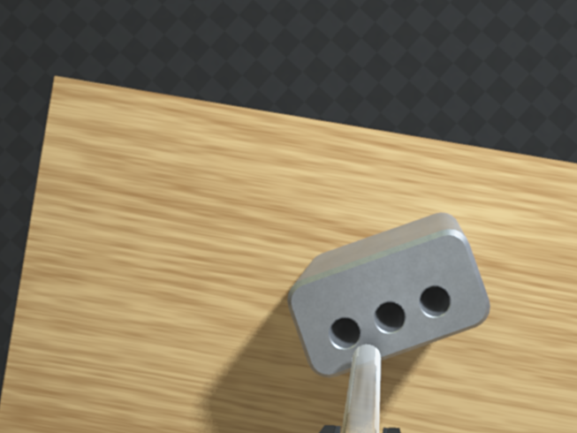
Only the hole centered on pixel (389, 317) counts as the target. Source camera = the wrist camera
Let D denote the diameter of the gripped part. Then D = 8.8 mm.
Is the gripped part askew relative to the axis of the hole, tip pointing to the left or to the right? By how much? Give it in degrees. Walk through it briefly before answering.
Tip at [366, 357]
30 mm back along its center line: [363, 396]
If it were straight, that would be at [359, 396]
The difference has a component of 4.2 px to the right
At about 3.72 px/mm, that's 4.2 / 3.72 = 1.1 mm
Its tail end leans asin(1.1 / 30) = 2° that way, so its tip points to the left
Final answer: Left, 2°
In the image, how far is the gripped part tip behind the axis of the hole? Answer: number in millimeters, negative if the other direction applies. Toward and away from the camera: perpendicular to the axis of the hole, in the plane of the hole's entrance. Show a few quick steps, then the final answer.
Tip at [366, 357], hole at [389, 317]
Gap along the axis ≈ 6.3 mm
Pushed straight in, it lands at [367, 350]
Its miss has a component of 36.2 px away from the viewer
Scale that way ≈ 3.07 px/mm
Offset = 36.2 / 3.07 = 11.8 mm
Final answer: 11.8
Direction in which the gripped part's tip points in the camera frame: [-0.04, -0.01, 1.00]
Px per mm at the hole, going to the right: 3.1
